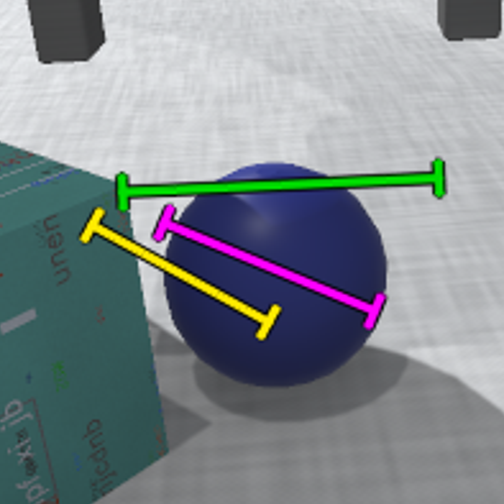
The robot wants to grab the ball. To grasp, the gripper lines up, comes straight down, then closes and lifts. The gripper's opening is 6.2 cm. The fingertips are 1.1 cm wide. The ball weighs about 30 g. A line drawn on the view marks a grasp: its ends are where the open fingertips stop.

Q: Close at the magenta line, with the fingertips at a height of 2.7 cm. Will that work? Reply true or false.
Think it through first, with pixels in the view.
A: Open fingertips: (164, 222) and (374, 311)
Way in: clear.
The fingers overlap it by 1.9 cm from their tips.
Width at the pads: 4.3 cm
Once gripped, the pads press on it about 10° from head-on.
Weight: about 30 g
Center of mass: (275, 275), 0.4 cm horizontally from the middle of where it's gripped
The pads can hold that.
Answer: true
